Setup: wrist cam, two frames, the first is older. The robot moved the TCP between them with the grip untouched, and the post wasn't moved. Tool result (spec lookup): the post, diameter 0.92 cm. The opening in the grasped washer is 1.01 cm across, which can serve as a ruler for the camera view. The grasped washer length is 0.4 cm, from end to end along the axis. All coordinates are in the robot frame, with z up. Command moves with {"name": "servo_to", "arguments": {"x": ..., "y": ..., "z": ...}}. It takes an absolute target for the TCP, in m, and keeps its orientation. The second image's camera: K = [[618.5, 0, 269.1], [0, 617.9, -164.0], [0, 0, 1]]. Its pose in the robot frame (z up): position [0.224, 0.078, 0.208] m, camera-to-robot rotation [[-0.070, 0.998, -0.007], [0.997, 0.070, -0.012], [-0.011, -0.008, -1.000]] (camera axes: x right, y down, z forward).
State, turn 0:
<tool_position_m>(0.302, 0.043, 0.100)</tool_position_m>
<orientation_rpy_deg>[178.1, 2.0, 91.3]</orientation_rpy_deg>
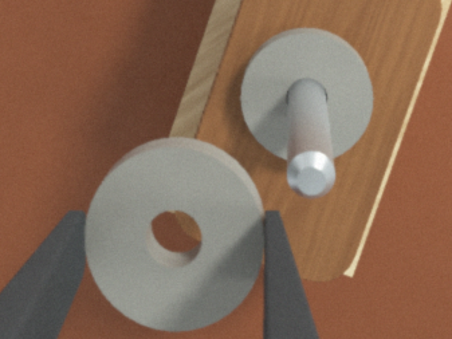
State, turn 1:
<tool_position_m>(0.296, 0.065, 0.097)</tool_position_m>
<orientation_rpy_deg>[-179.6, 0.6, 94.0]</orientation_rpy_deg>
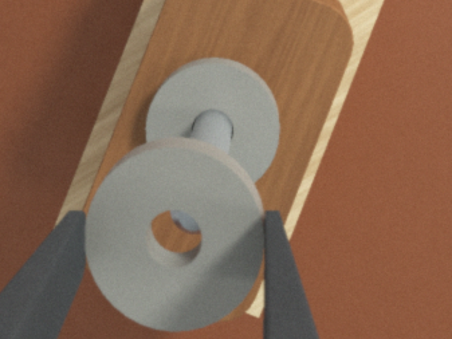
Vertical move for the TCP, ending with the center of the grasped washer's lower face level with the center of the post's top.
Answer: {"name": "servo_to", "arguments": {"x": 0.296, "y": 0.065, "z": 0.096}}

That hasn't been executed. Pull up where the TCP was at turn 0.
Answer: (0.302, 0.043, 0.100)

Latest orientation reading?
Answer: [-179.6, 0.6, 94.0]
